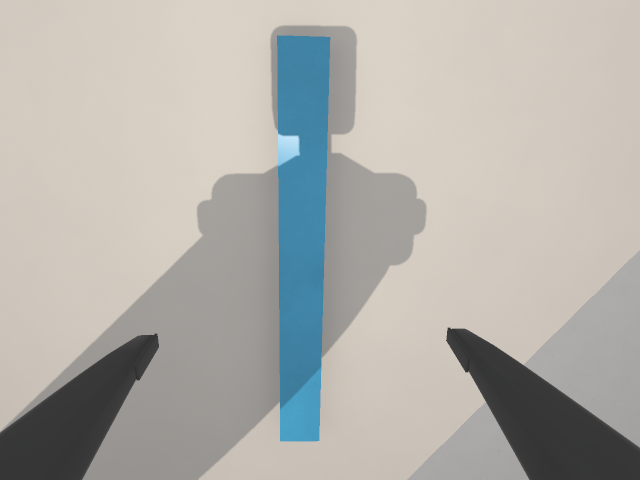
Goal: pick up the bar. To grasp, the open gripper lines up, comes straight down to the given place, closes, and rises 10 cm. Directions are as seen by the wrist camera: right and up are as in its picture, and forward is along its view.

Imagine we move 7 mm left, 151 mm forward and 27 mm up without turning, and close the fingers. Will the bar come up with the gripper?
No

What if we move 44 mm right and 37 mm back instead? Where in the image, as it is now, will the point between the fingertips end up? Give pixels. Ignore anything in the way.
(550, 386)

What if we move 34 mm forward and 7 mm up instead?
(308, 293)

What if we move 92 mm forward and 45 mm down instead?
(311, 385)

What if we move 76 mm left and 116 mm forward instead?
(169, 287)
